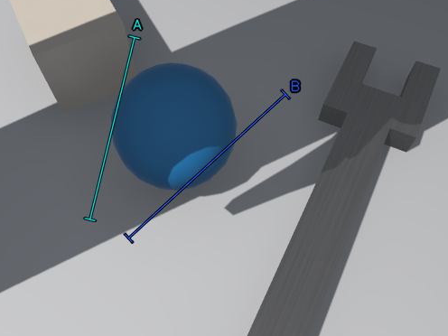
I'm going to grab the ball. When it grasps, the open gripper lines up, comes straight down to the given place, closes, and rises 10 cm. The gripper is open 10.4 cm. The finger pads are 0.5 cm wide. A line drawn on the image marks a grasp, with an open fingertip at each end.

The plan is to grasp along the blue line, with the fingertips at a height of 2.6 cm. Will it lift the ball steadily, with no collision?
No
